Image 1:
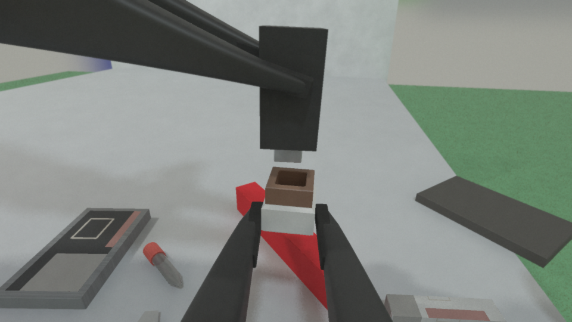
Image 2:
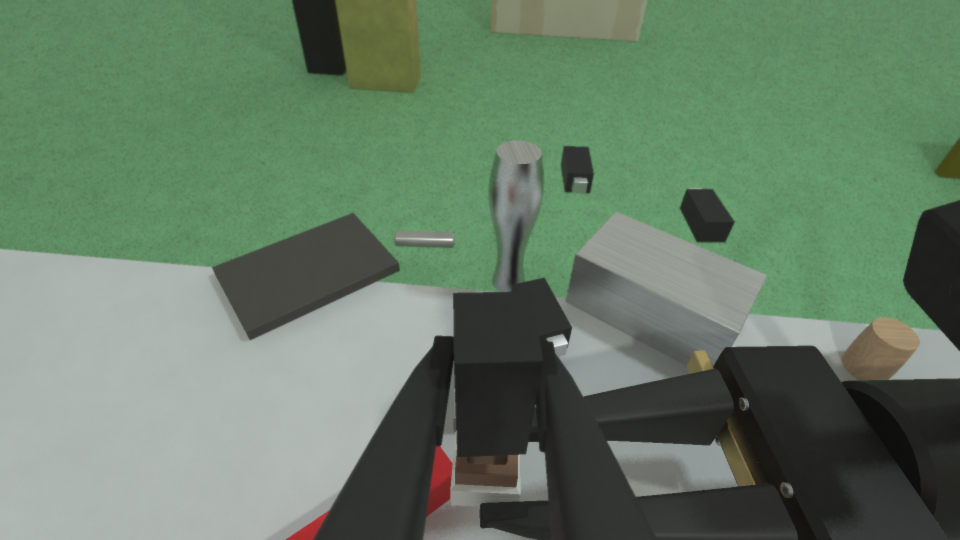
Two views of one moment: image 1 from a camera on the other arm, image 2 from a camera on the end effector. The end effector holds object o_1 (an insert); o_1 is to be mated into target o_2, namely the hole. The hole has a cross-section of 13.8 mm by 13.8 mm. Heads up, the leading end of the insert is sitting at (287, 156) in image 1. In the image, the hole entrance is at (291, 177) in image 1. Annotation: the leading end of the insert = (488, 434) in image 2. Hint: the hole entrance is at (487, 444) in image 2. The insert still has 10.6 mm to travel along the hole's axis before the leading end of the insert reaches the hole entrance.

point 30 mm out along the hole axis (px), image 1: (294, 115)
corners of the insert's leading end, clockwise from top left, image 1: (275, 151), (300, 152), (301, 162), (274, 161)
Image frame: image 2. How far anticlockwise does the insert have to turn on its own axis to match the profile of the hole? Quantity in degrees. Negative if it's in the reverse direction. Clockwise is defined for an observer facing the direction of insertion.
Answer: -6
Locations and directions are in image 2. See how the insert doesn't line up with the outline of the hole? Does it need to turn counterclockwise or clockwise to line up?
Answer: clockwise
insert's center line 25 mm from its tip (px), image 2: (491, 390)
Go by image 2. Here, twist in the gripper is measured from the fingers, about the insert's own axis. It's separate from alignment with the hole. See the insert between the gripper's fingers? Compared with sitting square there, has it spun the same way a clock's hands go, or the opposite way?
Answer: It has spun the opposite way to a clock's hands, by 6°.
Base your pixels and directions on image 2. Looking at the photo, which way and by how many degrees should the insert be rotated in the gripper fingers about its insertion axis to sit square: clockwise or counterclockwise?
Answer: clockwise, 6°
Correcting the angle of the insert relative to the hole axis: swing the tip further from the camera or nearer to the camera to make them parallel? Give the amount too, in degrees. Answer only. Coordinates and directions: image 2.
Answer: 0°
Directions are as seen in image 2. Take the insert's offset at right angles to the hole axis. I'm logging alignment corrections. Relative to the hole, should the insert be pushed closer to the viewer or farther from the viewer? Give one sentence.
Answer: It should be pushed farther from the viewer.
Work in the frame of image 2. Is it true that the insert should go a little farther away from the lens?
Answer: Yes
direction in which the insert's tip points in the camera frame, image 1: [-0.04, 0.91, 0.41]
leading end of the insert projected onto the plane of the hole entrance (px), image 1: (286, 177)
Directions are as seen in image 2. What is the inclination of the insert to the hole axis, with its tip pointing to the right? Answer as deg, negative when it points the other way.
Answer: 0
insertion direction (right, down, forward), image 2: [-0.03, 0.75, 0.66]
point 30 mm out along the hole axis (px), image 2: (490, 395)
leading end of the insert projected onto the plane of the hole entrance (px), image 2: (487, 450)
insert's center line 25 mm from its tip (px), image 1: (290, 102)
